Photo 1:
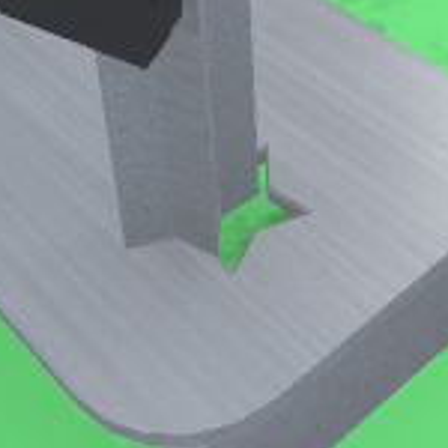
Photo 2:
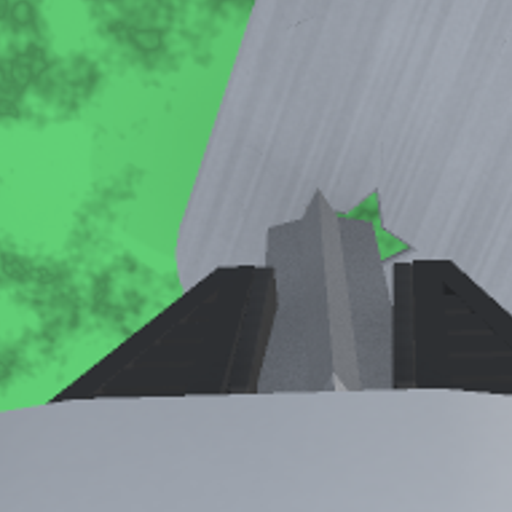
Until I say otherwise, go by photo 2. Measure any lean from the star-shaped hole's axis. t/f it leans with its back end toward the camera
false
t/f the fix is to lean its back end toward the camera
true
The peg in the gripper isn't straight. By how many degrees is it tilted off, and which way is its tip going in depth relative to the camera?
1.7°, tip toward the camera
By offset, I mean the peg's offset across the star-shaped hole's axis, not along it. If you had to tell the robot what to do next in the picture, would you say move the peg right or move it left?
I'd say move it right.
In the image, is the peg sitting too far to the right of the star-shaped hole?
No
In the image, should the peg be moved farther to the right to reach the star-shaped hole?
Yes
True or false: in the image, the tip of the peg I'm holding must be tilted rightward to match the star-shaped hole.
True
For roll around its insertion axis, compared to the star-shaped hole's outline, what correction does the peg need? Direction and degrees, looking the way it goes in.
Clockwise 23.9°
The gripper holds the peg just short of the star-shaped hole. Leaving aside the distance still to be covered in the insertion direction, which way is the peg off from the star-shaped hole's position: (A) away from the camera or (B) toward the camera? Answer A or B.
B
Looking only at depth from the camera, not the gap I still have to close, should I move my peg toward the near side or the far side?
Toward the far side.
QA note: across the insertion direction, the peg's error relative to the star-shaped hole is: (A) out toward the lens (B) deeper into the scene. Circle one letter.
A
